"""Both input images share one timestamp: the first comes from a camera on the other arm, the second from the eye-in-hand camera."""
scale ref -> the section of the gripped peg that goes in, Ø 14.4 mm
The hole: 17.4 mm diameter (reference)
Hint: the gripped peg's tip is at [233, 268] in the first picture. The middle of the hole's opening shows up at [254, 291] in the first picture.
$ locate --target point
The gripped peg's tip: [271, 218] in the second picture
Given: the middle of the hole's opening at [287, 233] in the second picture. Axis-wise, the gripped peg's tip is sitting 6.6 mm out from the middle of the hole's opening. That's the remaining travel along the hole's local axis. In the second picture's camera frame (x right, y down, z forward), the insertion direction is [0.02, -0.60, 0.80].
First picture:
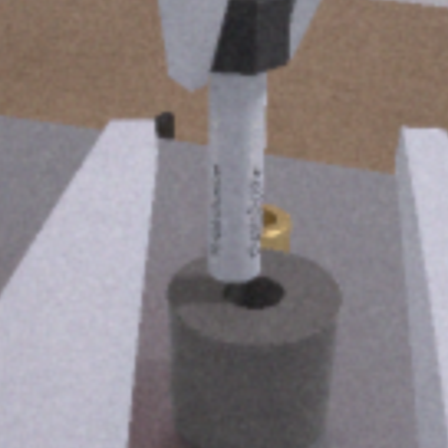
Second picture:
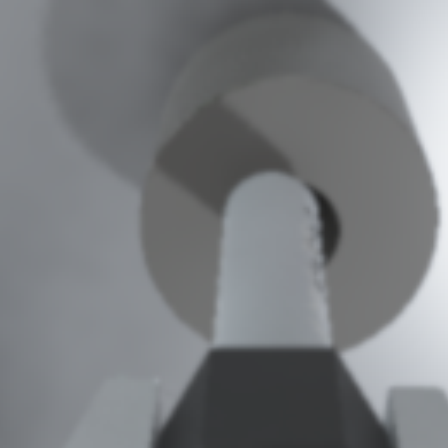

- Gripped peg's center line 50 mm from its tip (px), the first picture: [237, 98]
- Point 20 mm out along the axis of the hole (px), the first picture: [256, 229]
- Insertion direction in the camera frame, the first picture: [-0.03, 0.89, 0.46]
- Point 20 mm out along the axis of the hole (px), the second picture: [290, 287]
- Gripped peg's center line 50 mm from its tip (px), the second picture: [272, 384]
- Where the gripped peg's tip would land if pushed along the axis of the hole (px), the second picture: [270, 202]
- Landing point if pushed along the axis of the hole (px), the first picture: [233, 288]
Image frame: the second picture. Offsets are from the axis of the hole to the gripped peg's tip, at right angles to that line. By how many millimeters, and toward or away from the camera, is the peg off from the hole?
5.4 mm toward the camera.
